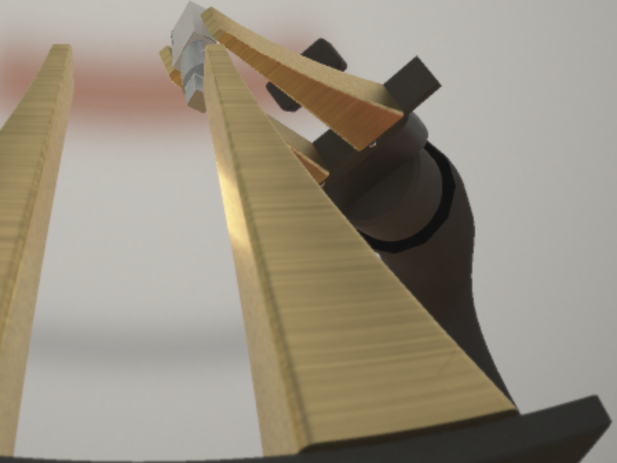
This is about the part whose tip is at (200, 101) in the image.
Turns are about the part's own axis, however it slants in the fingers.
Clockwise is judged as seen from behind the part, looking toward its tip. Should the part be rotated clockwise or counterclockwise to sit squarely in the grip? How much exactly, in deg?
17.3° counterclockwise
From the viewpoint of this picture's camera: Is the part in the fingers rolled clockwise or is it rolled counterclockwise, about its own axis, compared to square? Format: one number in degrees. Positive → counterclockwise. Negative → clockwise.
17.3
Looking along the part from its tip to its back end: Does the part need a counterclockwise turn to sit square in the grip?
No
